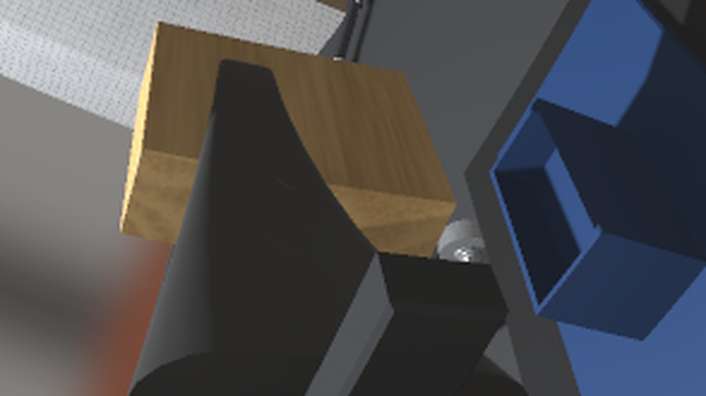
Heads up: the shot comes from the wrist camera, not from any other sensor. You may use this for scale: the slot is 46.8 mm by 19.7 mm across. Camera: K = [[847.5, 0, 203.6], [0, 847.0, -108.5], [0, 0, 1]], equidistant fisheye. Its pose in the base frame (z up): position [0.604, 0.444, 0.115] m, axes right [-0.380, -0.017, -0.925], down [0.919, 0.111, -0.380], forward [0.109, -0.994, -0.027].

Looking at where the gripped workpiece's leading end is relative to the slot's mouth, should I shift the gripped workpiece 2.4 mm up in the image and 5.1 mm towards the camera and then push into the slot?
Not yet. That move goes the wrong way. Tilt the gripped workpiece's back end 9.3° up in the image, pivoting on its leading end. Shift the gripped workpiece 2.4 mm up in the image and 5.1 mm away from the camera. Then guide it straight in.
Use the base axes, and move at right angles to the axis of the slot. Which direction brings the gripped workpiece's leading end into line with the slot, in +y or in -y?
-y
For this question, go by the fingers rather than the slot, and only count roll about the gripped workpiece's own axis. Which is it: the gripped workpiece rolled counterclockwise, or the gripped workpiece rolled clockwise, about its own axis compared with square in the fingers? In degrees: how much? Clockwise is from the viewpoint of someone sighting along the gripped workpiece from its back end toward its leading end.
0.0°
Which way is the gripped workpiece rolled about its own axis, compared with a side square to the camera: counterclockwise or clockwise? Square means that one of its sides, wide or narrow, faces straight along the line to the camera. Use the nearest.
clockwise
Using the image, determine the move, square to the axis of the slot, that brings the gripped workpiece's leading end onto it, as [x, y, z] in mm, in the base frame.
[-0.7, -5.6, 0.0]
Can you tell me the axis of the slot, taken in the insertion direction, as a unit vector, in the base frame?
[0.00, 0.00, -1.00]
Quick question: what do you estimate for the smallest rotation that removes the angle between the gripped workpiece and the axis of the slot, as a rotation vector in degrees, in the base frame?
[3, -9, 0]
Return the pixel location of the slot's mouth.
(538, 198)
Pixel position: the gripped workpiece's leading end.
(411, 168)
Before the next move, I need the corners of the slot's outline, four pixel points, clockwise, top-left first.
(535, 105), (596, 232), (538, 306), (493, 171)
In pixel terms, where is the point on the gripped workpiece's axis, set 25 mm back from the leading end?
(288, 147)
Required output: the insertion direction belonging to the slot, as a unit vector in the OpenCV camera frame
[0.92, 0.38, 0.03]
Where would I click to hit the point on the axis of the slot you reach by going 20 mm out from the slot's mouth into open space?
(459, 172)
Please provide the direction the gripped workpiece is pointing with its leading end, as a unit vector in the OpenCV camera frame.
[0.97, 0.23, 0.06]
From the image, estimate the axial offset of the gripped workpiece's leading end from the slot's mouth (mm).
32.1
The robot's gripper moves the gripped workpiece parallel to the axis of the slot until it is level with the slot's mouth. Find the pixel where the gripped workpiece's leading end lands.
(546, 213)
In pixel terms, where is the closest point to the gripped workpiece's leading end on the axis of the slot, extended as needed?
(407, 154)
